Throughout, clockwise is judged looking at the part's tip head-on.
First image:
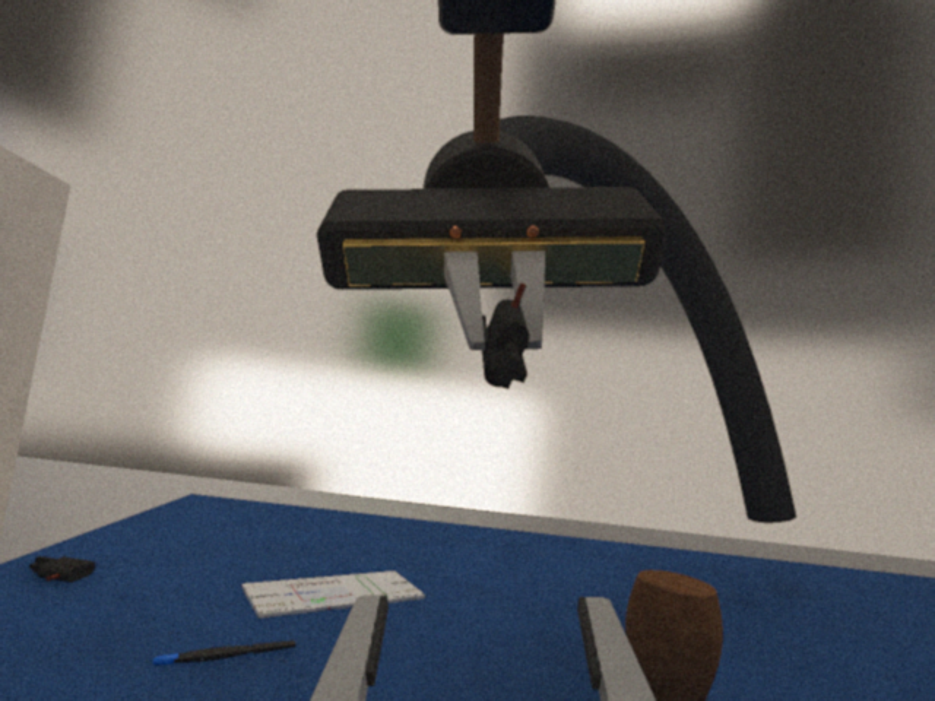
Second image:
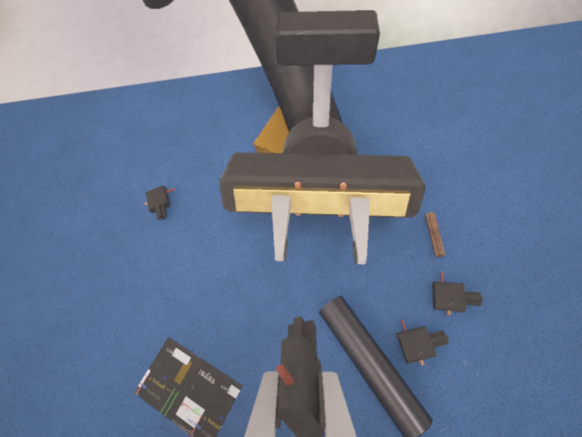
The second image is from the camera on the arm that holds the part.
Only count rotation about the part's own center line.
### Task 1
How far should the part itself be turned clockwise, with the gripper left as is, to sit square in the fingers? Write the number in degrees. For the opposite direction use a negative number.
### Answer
-19
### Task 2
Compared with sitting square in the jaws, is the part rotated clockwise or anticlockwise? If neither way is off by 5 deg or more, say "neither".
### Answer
clockwise
